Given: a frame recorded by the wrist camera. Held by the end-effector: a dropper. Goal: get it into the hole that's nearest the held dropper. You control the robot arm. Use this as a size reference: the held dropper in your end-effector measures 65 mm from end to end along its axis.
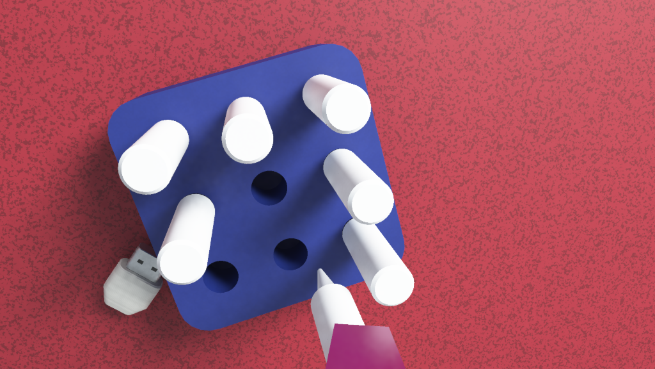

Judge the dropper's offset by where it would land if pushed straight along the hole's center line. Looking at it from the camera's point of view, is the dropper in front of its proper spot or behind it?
behind
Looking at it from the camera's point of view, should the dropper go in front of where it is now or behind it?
front
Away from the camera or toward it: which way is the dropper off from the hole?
away
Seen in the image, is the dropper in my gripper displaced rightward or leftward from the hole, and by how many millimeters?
Rightward, 8.3 mm
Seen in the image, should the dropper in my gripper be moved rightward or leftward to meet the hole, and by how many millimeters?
Leftward, 8.3 mm
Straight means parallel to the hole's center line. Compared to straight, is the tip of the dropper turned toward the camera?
Yes
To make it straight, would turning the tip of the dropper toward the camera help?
No
